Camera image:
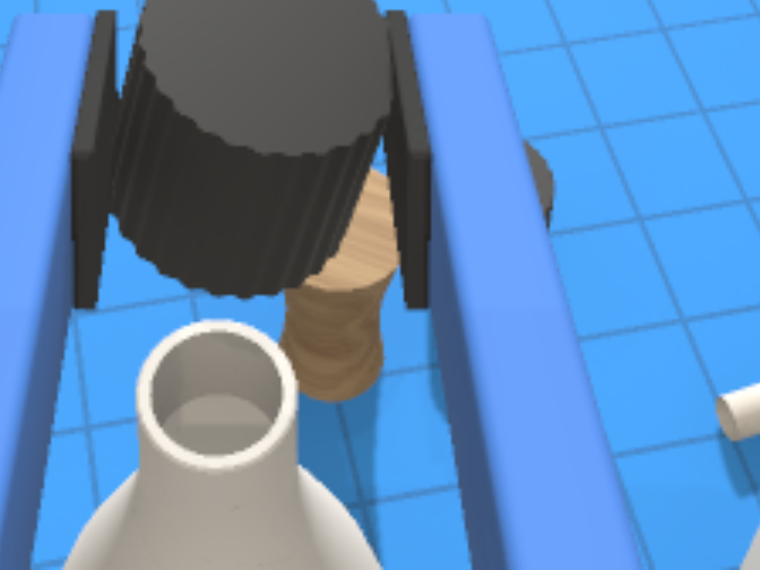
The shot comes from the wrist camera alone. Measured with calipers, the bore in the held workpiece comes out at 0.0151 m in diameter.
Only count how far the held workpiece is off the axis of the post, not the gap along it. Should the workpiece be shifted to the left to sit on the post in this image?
Yes

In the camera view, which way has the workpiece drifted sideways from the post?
To the right

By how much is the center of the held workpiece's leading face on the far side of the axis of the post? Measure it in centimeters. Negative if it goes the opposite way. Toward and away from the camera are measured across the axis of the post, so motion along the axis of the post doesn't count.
-0.28

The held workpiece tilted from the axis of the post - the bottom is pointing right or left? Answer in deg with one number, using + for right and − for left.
-11

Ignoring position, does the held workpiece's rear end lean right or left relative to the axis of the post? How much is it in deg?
right, 11°

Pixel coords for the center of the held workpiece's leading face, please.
[227, 185]

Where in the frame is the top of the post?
[216, 391]

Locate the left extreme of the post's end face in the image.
[135, 393]

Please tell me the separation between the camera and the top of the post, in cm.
17.4 cm

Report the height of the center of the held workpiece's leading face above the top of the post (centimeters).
3.20 cm

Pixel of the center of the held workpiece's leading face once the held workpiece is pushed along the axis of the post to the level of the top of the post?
[230, 422]
